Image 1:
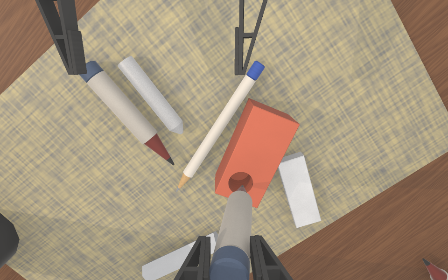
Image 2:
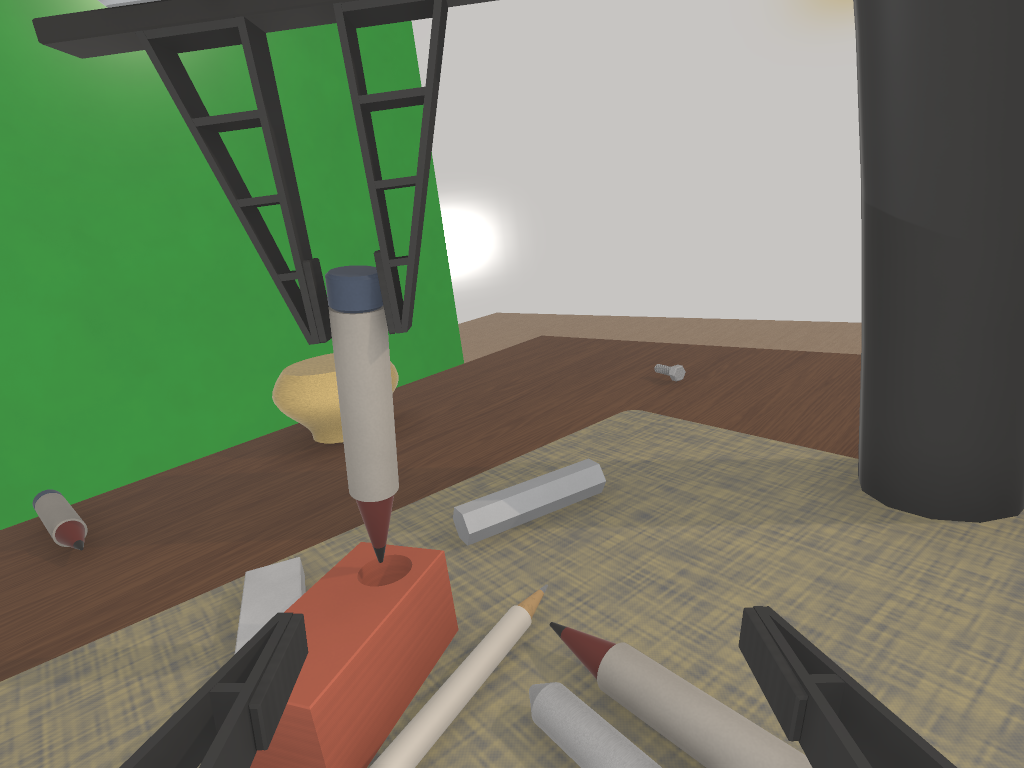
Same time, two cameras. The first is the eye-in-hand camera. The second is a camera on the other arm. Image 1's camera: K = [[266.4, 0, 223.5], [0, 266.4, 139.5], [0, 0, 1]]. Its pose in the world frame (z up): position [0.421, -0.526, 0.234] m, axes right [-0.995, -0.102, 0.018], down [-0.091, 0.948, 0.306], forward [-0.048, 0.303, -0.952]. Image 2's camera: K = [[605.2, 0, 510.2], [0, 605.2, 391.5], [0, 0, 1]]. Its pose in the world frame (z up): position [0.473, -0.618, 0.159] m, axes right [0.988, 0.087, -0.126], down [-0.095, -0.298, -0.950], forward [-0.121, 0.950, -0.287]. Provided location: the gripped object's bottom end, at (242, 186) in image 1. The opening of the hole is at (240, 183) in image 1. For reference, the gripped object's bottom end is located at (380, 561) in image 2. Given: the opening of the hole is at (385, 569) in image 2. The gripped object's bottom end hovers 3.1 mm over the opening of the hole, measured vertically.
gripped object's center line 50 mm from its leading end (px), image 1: (238, 213)
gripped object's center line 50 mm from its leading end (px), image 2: (370, 443)
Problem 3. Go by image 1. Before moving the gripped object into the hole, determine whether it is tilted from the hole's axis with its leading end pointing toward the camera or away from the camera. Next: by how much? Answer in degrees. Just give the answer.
away, 9°
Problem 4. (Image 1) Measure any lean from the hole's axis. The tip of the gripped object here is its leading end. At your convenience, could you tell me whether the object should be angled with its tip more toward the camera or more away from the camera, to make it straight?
Toward
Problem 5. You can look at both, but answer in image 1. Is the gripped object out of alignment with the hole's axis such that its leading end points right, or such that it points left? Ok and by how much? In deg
right, 7°
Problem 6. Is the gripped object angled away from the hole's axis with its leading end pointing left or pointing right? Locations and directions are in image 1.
right
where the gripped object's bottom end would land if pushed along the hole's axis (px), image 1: (242, 184)
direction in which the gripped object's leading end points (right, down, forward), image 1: [0.12, -0.18, 0.98]
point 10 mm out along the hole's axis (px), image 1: (241, 189)
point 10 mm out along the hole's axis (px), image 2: (379, 546)
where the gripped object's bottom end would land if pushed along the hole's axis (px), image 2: (382, 568)
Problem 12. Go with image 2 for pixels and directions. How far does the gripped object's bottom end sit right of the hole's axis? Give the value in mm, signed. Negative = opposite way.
-0.8
